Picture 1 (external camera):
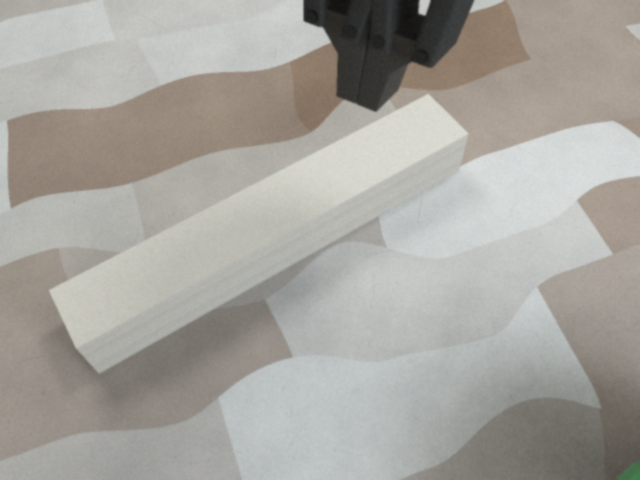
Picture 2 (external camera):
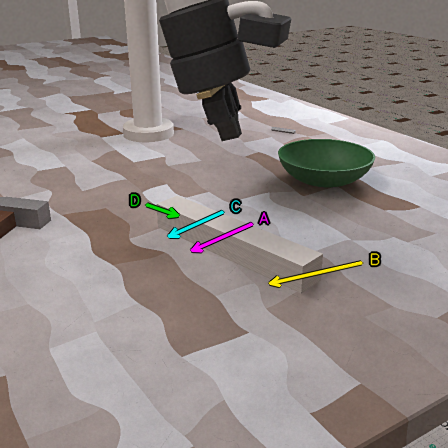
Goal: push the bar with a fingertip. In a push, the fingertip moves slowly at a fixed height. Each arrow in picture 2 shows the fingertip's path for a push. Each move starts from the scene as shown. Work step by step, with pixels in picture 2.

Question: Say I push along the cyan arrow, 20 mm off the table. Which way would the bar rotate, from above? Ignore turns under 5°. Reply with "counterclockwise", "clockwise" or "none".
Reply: Center of mass: [232, 239]
Path: [222, 212] to [169, 236]
Looking along the push, its line passes 51 mm right of the center of mass.
Pushing on the right turns it counterclockwise.
Answer: counterclockwise

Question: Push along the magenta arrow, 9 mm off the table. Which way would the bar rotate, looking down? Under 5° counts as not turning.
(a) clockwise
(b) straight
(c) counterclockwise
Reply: Center of mass: [232, 239]
Path: [251, 224] to [192, 250]
Looking along the push, its line passes 21 mm right of the center of mass.
Pushing on the right turns it counterclockwise.
Answer: c
